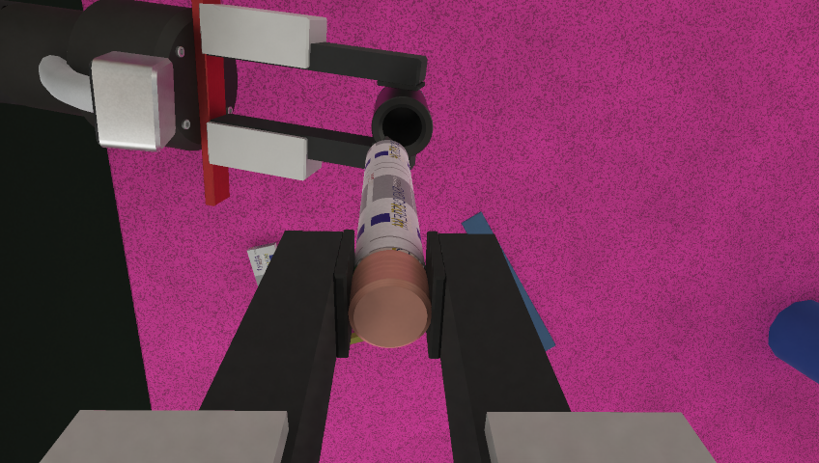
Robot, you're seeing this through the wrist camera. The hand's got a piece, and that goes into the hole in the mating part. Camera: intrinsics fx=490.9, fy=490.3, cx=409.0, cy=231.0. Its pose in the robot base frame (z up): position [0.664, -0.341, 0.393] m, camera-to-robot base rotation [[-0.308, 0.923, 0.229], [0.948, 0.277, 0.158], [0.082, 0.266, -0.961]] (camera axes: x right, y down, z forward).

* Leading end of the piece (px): [386, 137]
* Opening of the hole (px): [402, 128]
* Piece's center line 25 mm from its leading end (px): [387, 154]
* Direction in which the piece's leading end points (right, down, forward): [-0.05, -0.42, 0.90]
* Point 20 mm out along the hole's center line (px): [402, 139]
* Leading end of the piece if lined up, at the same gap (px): [402, 133]
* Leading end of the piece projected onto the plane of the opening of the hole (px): [387, 132]
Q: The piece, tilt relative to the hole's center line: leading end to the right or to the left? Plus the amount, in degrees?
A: 1.1° left
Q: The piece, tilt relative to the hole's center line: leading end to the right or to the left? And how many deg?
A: 1.1° left
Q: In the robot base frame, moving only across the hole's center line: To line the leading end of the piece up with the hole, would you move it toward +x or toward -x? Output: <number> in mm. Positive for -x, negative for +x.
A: 4
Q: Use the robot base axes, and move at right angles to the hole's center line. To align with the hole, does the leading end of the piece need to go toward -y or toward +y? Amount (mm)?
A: 6 mm +y
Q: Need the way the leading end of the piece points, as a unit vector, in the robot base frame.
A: [-0.17, -0.02, -0.99]
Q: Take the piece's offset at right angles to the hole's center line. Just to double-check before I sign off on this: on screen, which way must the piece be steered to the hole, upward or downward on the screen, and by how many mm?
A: Upward, 2 mm
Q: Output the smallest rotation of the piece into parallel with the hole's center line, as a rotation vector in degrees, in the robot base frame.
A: [1, 0, 0]
